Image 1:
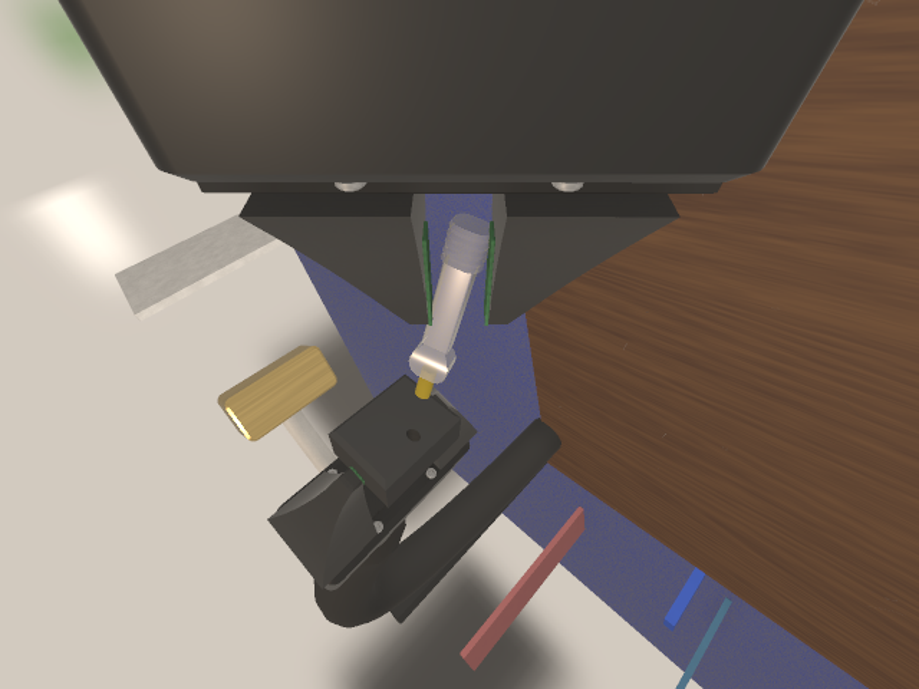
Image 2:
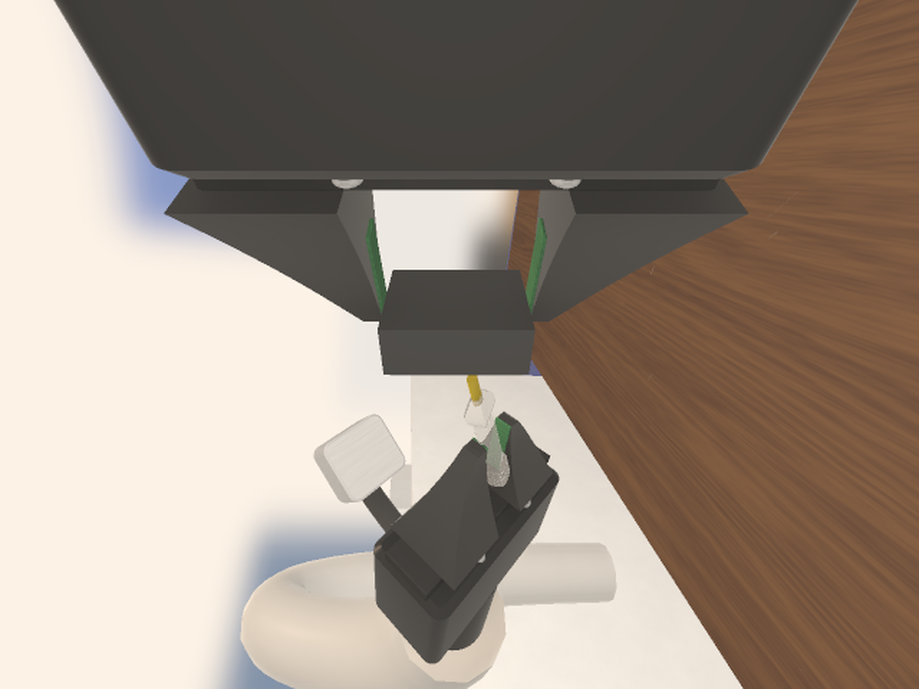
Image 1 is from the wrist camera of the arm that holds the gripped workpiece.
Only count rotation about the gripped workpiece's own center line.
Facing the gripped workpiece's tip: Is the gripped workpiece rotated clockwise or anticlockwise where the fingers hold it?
anticlockwise
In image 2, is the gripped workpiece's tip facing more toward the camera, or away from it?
toward
